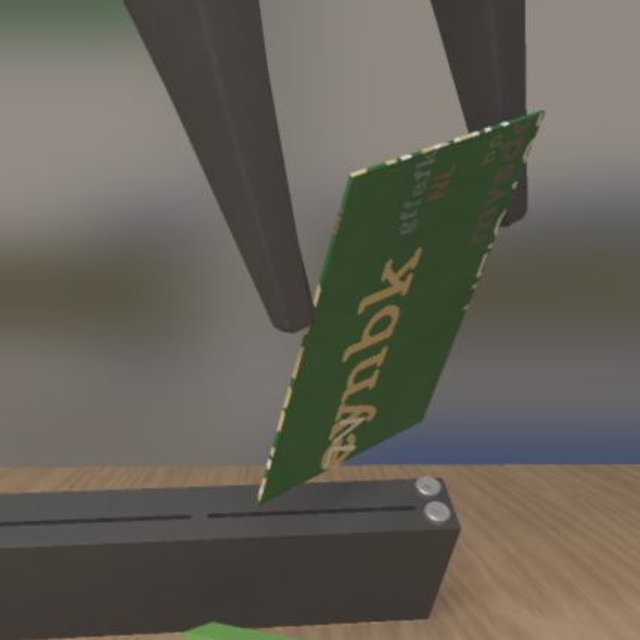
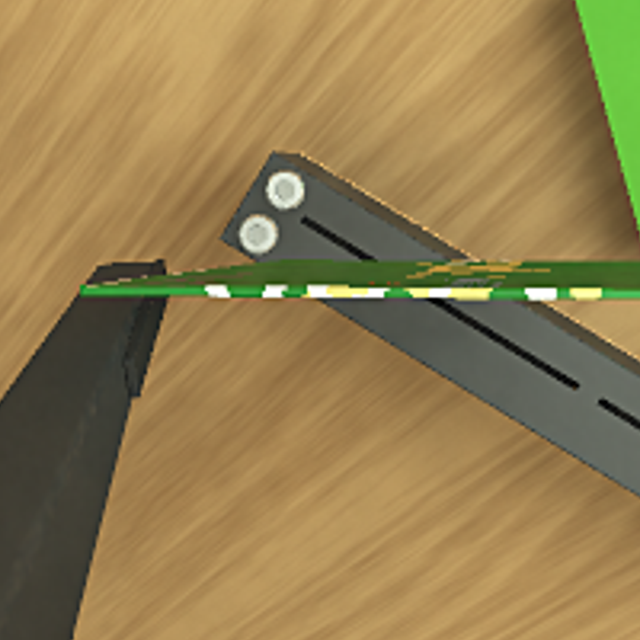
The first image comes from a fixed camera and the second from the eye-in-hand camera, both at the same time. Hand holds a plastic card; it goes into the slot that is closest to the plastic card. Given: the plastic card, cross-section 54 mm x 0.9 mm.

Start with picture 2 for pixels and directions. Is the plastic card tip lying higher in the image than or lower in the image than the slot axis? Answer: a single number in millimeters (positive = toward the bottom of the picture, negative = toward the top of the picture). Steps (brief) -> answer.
Tip at (462, 263), slot at (439, 302)
Gap along the axis ≈ 29.1 mm
Pushed straight in, it lands at (464, 252)
Its miss has a component of 50.4 px toward the top of the picture
Scale that way ≈ 5.94 px/mm
Offset = 50.4 / 5.94 = 8.5 mm
Answer: -8.5
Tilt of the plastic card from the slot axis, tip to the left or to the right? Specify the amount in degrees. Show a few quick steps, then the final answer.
Tip at (462, 263)
50 mm back along its center line: (427, 276)
If it were straight, that would be at (456, 291)
The difference has a component of 28.8 px to the left
At about 8.96 px/mm, that's 28.8 / 8.96 = 3.2 mm
Its rear end leans asin(3.2 / 50) = 4° that way, so its tip points to the right
Answer: 4 degrees right
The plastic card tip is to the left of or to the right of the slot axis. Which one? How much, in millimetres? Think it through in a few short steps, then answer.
Tip at (462, 263), slot at (439, 302)
Gap along the axis ≈ 29.1 mm
Pushed straight in, it lands at (464, 252)
Its miss has a component of 24.4 px to the right
Scale that way ≈ 5.93 px/mm
Offset = 24.4 / 5.93 = 4.1 mm
Answer: 4.1 mm right
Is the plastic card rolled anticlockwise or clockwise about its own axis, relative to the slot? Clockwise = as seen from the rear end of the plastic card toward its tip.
Anticlockwise
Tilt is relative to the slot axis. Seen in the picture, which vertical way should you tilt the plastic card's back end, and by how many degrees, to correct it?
Down, 2°
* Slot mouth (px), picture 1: (312, 511)
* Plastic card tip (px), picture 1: (343, 460)
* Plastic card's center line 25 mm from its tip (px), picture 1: (370, 382)
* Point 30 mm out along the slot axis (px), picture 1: (331, 429)
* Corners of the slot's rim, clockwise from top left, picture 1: (210, 513), (411, 505), (412, 510), (211, 518)
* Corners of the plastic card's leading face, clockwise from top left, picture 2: (290, 259), (637, 261), (637, 267), (290, 265)
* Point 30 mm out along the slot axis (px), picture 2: (433, 321)
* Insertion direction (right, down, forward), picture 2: [0.02, 0.01, 1.00]
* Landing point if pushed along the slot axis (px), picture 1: (323, 540)
